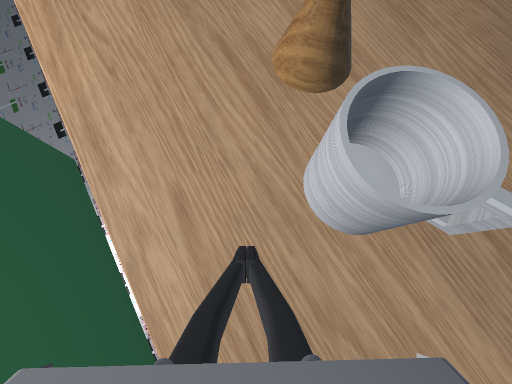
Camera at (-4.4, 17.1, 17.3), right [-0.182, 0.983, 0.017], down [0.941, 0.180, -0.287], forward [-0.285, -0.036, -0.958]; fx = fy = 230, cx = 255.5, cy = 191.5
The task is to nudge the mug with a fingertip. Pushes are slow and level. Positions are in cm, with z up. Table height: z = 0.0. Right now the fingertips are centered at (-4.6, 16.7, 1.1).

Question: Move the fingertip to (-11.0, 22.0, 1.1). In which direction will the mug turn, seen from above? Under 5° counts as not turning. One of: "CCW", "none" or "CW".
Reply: CW

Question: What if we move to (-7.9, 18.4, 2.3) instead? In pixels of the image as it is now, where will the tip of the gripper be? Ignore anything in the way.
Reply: (280, 210)
